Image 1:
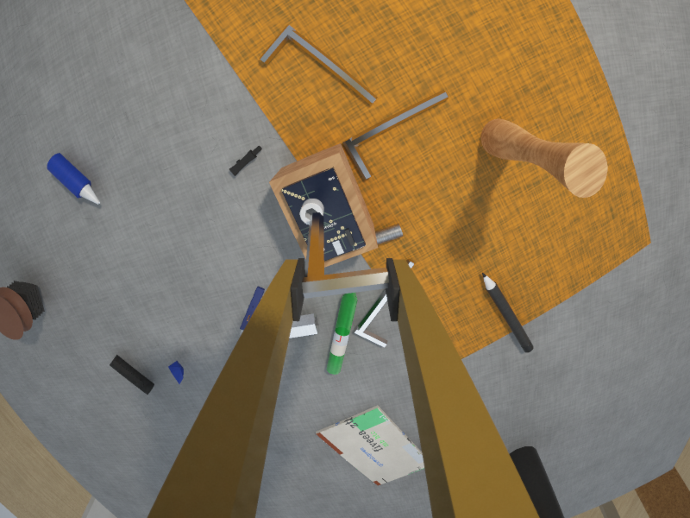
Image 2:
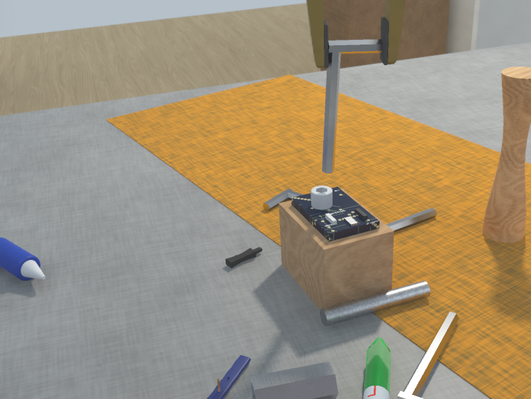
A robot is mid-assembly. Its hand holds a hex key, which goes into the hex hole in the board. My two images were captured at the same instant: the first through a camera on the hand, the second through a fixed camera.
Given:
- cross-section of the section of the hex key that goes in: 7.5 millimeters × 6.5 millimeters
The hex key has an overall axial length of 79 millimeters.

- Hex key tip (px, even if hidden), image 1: (316, 218)
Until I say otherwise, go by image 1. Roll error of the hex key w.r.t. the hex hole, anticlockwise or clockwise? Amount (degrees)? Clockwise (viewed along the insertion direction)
Clockwise, 16 degrees
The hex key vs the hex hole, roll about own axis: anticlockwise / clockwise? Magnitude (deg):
Clockwise, 16 degrees
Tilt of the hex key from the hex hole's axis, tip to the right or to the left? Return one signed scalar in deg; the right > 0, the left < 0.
-3
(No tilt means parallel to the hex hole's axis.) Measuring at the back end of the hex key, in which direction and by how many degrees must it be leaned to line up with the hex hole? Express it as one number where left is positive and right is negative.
+3°
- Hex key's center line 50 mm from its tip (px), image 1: (315, 257)
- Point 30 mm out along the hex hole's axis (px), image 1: (305, 233)
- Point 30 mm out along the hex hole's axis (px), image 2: (320, 144)
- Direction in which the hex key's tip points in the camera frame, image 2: [0.00, 0.89, 0.46]
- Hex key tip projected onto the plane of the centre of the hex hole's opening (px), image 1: (318, 211)
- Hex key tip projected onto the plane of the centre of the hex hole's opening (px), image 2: (328, 188)
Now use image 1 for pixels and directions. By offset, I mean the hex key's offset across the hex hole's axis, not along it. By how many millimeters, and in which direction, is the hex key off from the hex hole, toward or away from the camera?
3 mm toward the camera
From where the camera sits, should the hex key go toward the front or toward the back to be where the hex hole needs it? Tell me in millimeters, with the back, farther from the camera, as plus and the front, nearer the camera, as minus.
+3 mm
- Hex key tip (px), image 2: (328, 171)
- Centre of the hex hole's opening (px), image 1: (311, 214)
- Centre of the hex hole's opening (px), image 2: (321, 190)
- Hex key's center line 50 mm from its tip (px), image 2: (332, 91)
